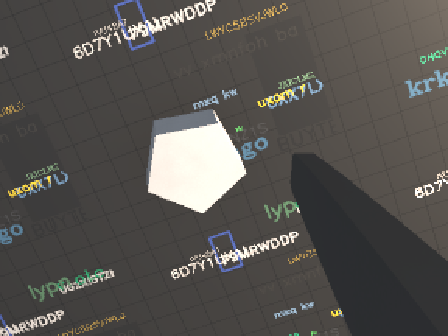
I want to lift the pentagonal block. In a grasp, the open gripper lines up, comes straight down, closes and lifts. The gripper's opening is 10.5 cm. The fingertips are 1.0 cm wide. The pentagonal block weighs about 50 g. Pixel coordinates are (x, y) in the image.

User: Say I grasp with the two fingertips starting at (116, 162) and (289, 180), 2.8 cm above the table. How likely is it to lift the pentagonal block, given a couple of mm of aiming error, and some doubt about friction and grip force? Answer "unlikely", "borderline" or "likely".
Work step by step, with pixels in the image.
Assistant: Way in: clear.
Between the pads: nothing. They close 0.5 cm short of it.
Answer: unlikely
